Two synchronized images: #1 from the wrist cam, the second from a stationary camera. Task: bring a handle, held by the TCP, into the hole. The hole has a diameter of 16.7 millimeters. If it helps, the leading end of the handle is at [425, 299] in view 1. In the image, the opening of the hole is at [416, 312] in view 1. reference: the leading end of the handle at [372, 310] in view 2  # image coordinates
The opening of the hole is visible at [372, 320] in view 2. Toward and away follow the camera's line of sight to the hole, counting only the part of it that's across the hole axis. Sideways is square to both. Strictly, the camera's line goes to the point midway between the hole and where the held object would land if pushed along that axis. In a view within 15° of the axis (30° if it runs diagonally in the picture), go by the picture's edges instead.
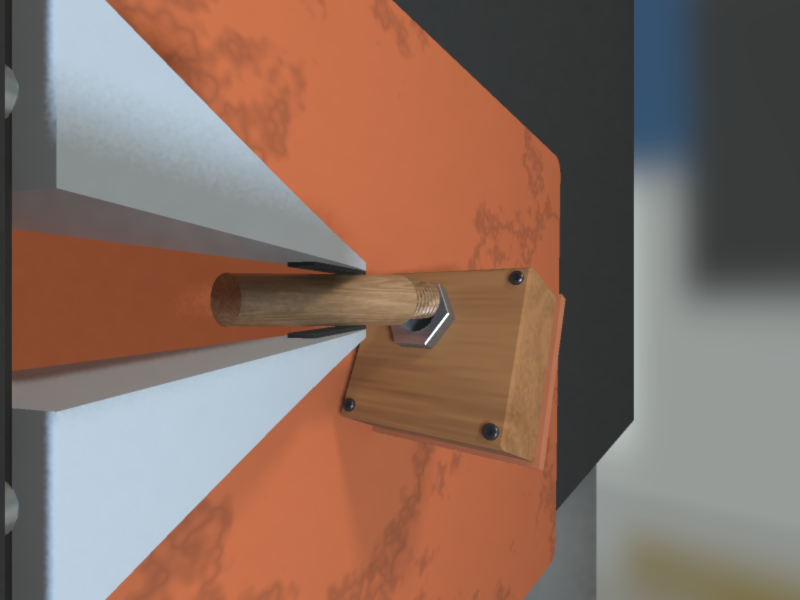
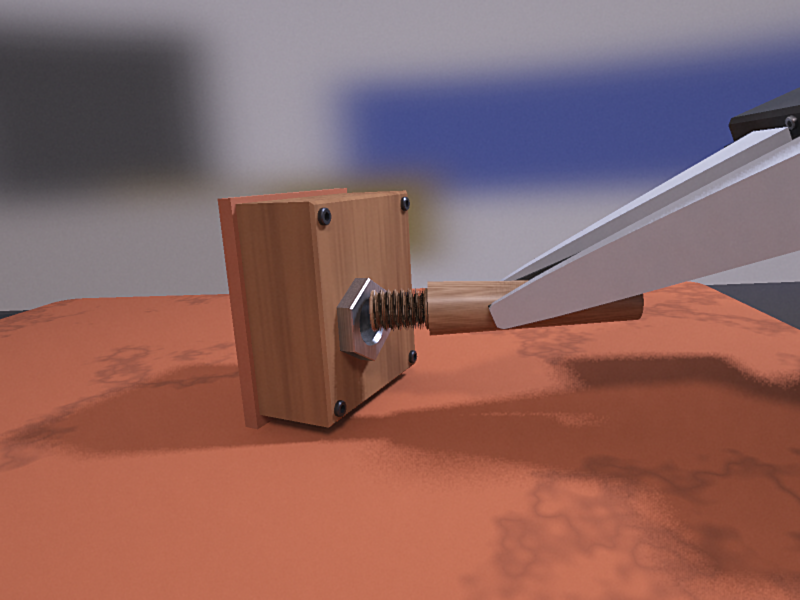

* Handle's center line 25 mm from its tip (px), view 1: [389, 299]
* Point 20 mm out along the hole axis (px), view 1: [390, 294]
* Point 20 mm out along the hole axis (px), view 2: [419, 324]
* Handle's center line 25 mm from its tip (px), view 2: [439, 308]
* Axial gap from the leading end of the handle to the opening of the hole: 0.0030 m
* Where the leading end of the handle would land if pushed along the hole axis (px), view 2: [365, 310]
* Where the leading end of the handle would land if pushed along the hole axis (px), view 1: [428, 302]

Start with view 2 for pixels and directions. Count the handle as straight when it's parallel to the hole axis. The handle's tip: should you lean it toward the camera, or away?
away

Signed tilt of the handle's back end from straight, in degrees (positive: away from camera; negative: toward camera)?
+22°

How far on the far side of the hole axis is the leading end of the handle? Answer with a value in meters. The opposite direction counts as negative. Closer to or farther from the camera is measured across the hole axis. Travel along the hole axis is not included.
-0.0062

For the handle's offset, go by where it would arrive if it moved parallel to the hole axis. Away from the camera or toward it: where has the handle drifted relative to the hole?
Toward it

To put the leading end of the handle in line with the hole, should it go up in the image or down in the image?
Down

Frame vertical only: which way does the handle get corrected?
Toward the bottom

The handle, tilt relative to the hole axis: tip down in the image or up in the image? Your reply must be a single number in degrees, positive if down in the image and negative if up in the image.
7

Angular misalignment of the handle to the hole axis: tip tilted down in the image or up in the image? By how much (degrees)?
7° down

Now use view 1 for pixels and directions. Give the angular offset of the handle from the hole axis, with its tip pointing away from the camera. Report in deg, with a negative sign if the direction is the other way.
12

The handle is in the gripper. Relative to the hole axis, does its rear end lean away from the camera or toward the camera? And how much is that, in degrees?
12° toward
